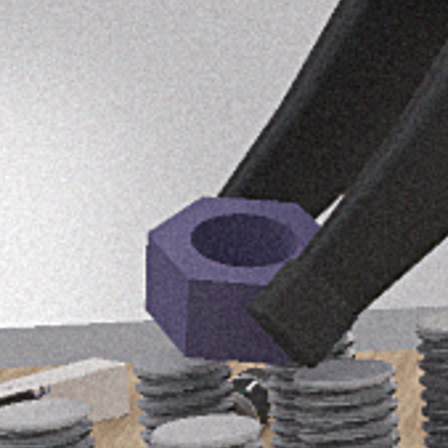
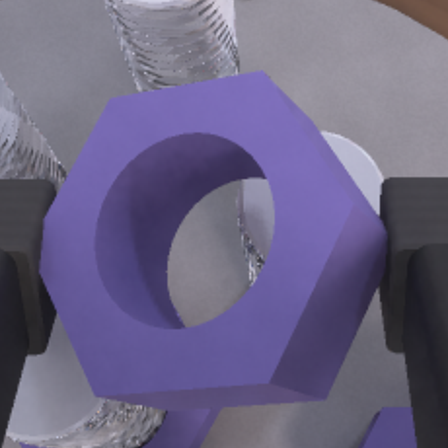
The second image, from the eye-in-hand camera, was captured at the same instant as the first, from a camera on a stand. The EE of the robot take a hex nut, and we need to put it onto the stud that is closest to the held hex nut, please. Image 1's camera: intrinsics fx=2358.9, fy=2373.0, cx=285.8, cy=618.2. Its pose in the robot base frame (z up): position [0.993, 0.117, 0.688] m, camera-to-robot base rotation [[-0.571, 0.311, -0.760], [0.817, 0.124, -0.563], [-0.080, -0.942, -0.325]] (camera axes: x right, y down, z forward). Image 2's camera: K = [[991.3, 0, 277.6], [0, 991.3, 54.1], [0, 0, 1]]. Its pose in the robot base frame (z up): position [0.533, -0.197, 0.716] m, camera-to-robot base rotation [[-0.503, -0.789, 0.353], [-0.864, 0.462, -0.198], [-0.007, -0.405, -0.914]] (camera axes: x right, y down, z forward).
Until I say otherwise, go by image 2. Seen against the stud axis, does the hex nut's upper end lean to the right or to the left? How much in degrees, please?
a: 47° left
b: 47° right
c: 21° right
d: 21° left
d
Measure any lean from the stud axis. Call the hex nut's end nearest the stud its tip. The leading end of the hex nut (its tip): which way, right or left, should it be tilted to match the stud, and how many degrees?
Left, 21°
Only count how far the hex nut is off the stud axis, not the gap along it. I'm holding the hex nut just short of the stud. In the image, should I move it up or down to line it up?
up
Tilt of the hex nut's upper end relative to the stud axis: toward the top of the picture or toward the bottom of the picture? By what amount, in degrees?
1° up
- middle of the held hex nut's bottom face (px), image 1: (240, 318)
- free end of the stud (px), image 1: (181, 357)
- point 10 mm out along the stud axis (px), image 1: (177, 315)
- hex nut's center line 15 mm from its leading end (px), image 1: (243, 261)
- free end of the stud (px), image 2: (313, 199)
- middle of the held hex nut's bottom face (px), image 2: (245, 262)
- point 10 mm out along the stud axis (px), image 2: (315, 180)
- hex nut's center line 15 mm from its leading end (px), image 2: (200, 237)
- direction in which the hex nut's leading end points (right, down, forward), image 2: [0.36, 0.39, 0.85]
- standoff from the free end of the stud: 8.9 mm
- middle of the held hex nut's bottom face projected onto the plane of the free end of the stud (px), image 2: (247, 275)
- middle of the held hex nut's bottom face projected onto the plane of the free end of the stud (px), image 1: (243, 356)
